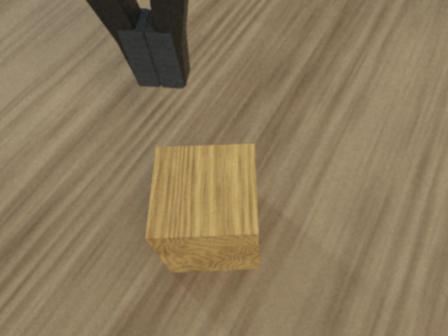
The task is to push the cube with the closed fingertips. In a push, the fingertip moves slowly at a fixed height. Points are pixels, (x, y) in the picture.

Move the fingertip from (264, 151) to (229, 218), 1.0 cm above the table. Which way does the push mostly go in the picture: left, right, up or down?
down

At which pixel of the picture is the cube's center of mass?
(210, 211)

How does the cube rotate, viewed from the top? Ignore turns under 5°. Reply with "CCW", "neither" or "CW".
CW
